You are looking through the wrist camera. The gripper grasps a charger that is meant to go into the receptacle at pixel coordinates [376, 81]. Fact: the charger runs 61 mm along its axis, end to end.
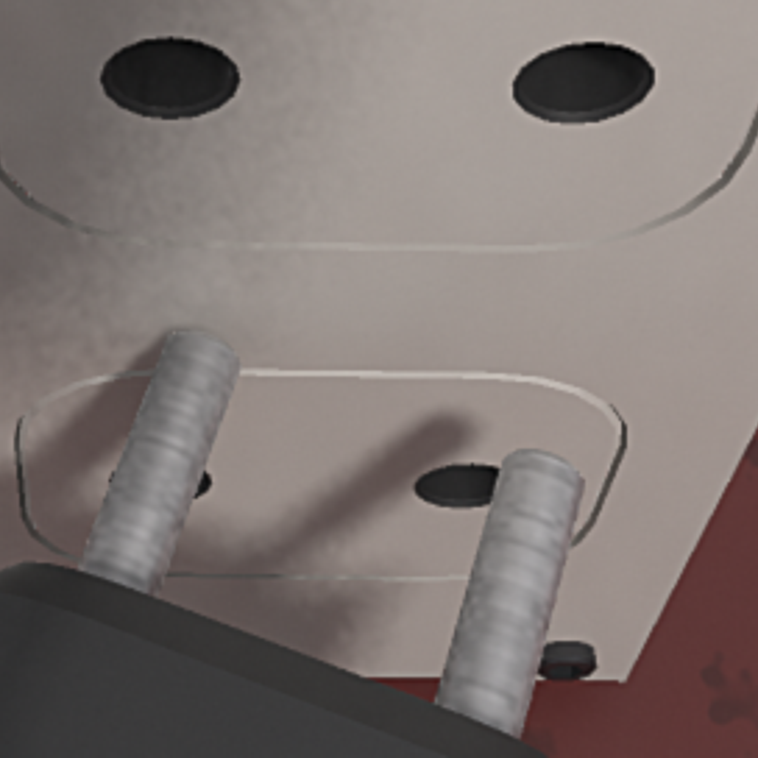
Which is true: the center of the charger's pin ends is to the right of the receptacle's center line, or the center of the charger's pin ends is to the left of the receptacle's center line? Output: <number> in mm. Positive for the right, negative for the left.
-1
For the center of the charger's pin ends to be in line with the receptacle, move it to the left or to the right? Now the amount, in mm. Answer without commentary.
Right, 1 mm
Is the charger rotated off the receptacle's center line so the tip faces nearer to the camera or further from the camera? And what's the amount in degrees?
Nearer, 3°
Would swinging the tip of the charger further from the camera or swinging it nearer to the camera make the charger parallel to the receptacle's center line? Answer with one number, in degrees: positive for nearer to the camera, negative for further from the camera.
-3
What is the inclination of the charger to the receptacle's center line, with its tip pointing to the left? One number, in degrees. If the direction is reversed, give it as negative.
-21
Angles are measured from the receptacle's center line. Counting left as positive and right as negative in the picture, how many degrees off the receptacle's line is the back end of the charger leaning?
21°
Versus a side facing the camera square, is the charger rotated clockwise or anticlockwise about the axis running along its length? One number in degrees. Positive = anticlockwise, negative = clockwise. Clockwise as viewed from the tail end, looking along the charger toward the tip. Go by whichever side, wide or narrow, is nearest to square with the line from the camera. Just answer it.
2
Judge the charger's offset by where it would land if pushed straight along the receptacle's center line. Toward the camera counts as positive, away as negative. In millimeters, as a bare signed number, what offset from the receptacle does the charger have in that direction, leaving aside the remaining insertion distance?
-24
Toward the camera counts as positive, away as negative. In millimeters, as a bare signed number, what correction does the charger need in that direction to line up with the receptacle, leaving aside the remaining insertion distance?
24
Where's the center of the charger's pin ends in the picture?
[373, 403]
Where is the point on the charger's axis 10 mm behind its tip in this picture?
[316, 578]
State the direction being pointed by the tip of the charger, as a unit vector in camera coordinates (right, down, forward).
[0.36, -0.77, 0.53]
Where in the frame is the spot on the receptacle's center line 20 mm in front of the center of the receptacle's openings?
[409, 492]
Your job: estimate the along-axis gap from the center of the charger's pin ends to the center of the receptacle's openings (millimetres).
4 mm
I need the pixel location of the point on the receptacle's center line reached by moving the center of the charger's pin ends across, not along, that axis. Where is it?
[382, 154]
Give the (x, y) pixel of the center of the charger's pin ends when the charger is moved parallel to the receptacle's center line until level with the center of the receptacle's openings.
[368, 336]
